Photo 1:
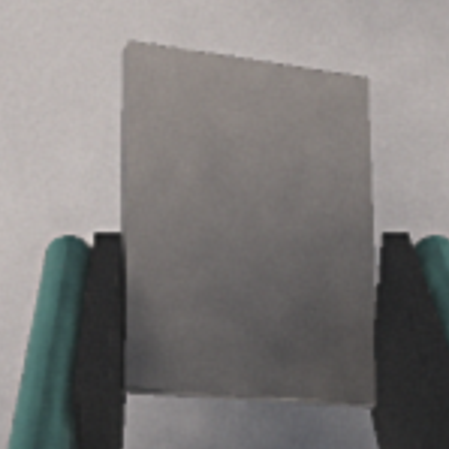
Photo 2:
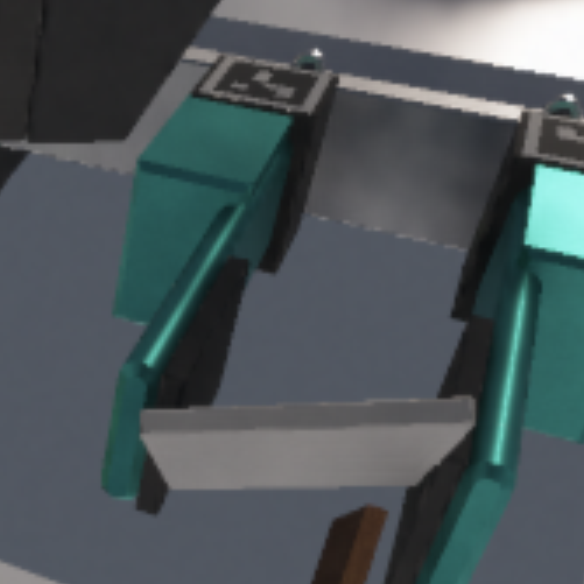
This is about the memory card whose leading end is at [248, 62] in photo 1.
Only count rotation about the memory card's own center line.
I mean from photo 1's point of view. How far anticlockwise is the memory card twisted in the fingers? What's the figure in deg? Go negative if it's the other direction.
-20
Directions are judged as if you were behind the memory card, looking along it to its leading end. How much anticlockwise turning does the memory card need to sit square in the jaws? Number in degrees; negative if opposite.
20
